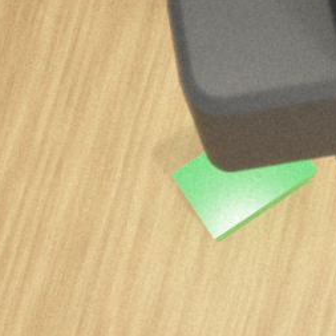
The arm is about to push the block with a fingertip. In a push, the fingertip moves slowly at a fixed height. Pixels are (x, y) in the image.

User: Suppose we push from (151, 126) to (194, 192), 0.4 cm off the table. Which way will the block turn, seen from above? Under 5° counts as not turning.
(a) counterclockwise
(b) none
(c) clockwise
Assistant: a
